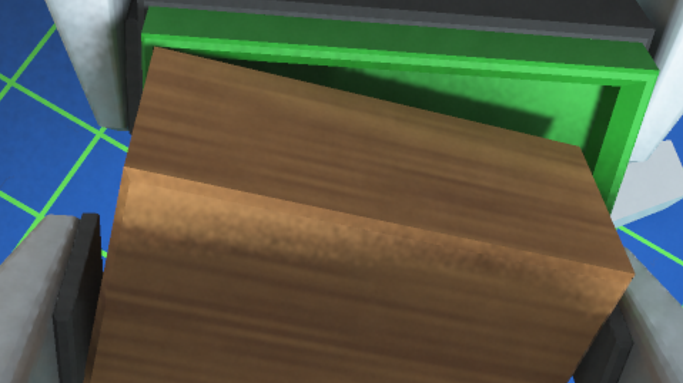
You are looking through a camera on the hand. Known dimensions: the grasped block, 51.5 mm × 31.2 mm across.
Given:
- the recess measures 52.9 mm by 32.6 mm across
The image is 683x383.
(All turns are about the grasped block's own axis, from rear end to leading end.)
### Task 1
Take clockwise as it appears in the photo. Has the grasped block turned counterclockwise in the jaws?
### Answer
No
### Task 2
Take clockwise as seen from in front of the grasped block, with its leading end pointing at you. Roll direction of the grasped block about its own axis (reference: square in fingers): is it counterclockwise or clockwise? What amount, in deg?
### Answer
Counterclockwise, 11 degrees
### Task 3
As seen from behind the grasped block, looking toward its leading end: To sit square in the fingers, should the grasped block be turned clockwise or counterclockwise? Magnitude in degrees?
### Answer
Counterclockwise, 11 degrees
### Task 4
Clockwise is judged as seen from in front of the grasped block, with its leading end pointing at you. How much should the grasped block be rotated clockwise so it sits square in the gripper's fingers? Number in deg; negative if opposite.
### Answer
11
